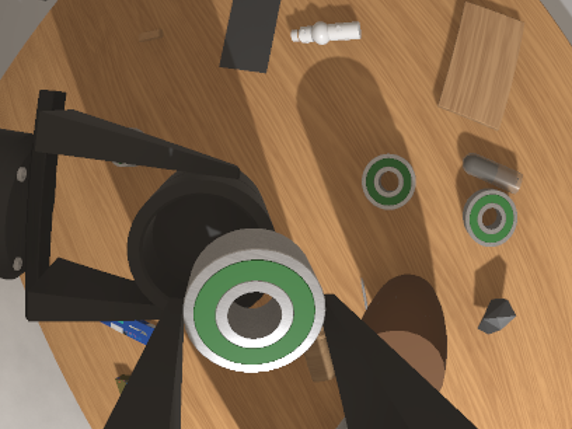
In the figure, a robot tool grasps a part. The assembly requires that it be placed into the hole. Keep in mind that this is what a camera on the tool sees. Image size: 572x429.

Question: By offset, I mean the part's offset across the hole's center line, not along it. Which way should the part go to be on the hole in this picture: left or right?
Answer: left
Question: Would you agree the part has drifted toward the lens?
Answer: No
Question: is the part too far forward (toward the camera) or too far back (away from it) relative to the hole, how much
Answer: too far back, 8.1 mm
